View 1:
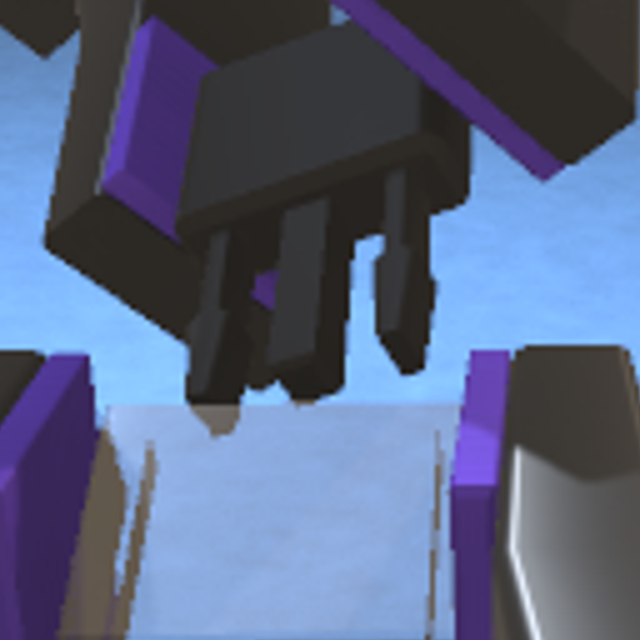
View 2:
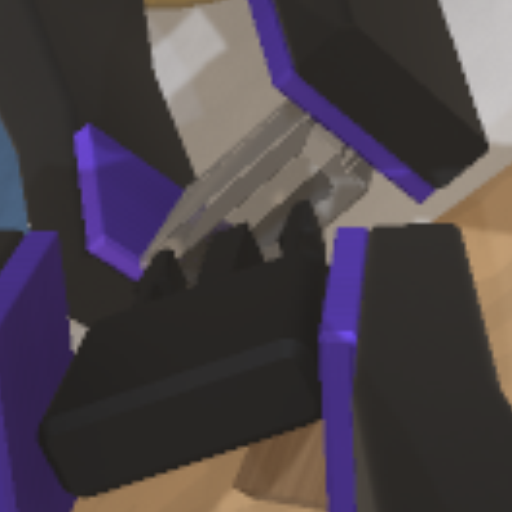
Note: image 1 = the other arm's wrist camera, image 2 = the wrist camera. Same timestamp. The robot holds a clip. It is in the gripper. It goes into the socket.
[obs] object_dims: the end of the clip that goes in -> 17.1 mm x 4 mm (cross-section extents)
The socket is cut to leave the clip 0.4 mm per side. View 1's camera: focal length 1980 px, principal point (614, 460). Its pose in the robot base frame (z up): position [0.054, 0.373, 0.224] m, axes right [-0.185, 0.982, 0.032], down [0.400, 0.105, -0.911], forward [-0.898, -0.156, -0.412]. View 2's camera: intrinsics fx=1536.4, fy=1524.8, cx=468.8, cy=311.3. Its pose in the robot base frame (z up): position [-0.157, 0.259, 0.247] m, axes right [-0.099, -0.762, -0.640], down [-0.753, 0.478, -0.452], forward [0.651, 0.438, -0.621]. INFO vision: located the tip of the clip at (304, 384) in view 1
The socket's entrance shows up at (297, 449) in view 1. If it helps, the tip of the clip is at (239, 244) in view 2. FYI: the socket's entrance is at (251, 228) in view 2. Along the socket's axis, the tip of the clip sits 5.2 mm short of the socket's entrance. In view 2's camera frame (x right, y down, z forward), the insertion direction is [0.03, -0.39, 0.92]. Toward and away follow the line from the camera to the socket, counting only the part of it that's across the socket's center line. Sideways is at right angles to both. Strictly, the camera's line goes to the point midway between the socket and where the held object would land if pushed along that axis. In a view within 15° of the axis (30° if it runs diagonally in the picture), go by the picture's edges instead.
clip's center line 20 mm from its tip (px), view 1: (323, 189)
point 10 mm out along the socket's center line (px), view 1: (311, 335)
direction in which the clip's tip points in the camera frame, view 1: [0.04, 0.72, -0.69]
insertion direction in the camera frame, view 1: [0.01, 0.75, -0.66]
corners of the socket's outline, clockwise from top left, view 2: (168, 267), (302, 151), (337, 188), (203, 302)
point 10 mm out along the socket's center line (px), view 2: (233, 265)
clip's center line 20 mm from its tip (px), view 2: (210, 334)
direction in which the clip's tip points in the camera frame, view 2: [-0.02, -0.40, 0.91]
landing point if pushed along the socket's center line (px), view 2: (248, 225)
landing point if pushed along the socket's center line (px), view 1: (297, 445)

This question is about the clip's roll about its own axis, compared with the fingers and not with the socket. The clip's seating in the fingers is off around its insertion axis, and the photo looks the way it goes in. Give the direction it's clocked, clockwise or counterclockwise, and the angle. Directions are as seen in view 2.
counterclockwise, 19°

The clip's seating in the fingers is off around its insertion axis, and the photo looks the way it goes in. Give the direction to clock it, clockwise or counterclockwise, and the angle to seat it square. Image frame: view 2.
clockwise, 19°

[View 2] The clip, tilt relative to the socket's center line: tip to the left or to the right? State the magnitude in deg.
left, 3°

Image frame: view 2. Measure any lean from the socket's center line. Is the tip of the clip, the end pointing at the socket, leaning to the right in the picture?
No

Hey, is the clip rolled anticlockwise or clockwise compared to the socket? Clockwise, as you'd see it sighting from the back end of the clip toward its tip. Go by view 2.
clockwise
